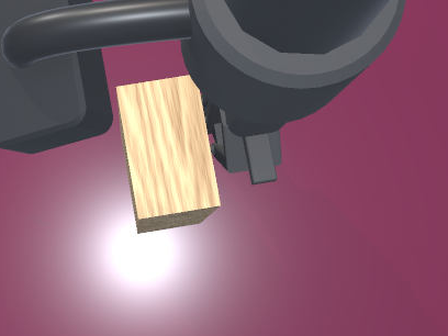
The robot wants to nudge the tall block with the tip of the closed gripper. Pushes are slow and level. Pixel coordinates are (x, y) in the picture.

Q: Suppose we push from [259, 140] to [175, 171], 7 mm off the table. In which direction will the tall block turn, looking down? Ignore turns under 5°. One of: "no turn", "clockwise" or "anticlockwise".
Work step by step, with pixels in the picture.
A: In the picture, it goes mostly left.
The center of mass is at [163, 163]. Projected to the push's height, it's at [160, 175].
The push's line passes through the center of mass.
Pushing left, through the center of mass, slides it with almost no turn.
Answer: no turn
